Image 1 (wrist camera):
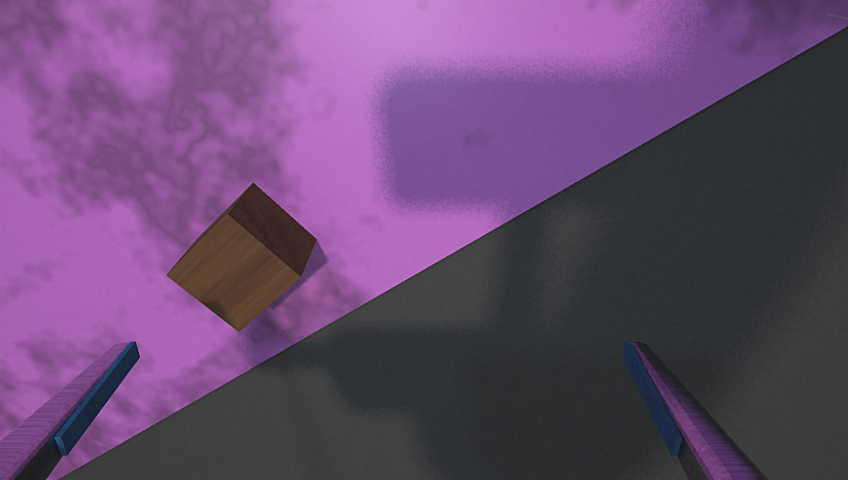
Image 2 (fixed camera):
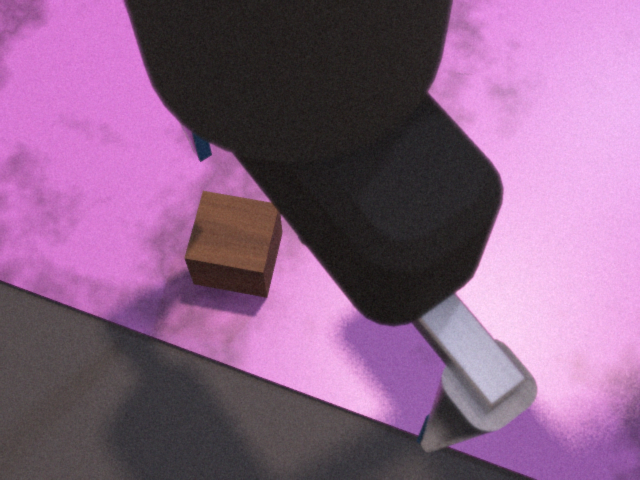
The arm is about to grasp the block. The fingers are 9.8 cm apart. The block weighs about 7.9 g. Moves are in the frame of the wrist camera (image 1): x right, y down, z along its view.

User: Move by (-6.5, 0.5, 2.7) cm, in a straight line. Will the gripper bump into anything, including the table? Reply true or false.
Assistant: false

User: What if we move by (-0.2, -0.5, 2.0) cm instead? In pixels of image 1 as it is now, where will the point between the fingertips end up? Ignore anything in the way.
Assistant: (378, 313)

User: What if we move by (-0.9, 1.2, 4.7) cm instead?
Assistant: (360, 360)

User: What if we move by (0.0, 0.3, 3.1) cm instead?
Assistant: (389, 337)

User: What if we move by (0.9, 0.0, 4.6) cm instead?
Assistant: (425, 317)
